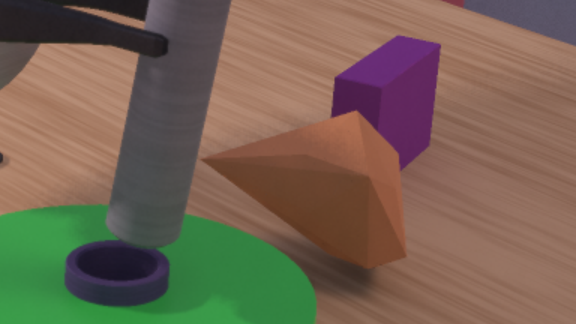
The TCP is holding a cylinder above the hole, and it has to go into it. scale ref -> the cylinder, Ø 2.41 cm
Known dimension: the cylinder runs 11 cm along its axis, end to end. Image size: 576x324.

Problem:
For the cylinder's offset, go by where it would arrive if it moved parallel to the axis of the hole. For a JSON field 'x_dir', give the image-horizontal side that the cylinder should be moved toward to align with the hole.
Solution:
left
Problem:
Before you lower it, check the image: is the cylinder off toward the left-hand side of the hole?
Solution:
No
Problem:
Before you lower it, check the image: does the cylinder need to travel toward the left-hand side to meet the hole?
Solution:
Yes
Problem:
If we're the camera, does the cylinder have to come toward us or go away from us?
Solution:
away from us
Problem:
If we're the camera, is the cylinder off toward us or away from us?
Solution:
toward us
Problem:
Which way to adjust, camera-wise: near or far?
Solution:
Far.
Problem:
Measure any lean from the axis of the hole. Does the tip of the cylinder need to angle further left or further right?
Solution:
Further right
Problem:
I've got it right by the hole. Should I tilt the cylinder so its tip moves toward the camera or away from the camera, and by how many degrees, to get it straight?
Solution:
Tip toward the camera, 5°
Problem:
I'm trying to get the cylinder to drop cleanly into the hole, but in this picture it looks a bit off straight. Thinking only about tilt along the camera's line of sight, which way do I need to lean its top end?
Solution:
Away from the camera
